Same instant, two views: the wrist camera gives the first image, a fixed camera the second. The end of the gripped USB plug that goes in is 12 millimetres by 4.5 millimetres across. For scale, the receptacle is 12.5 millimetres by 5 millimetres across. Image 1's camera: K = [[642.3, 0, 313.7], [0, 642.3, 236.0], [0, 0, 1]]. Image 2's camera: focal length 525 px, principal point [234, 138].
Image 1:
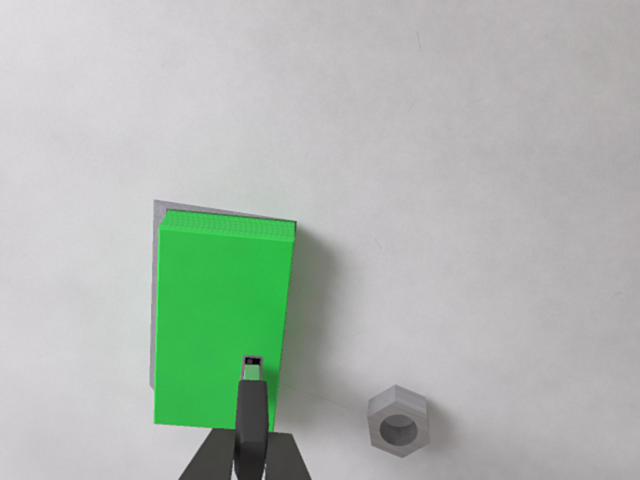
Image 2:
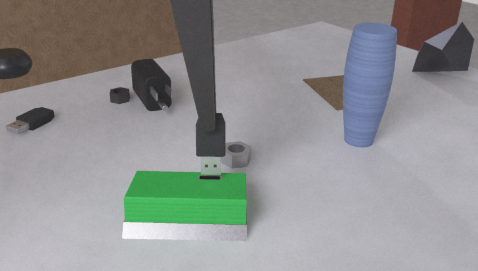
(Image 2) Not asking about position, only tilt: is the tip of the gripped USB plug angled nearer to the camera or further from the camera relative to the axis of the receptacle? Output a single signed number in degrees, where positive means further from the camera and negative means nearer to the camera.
-4.0
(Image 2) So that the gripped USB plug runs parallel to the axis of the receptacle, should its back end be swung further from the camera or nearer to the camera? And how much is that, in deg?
Nearer, 4.0°
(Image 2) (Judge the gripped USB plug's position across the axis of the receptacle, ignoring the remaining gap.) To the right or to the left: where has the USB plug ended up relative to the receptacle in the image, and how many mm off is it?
To the right, 0.7 mm
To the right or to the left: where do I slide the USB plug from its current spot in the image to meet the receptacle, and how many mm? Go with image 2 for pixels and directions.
To the left, 0.7 mm
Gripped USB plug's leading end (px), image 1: [250, 381]
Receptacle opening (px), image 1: [251, 374]
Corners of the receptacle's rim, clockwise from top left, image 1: [245, 356], [261, 358], [257, 391], [242, 390]
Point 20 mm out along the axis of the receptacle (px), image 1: [247, 413]
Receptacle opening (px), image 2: [209, 177]
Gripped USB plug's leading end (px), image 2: [211, 173]
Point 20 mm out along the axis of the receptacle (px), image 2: [210, 146]
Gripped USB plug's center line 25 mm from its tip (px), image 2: [210, 133]
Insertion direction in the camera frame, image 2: [-0.02, 0.95, 0.32]
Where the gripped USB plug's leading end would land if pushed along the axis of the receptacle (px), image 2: [211, 177]
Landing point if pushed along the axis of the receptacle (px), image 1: [251, 376]
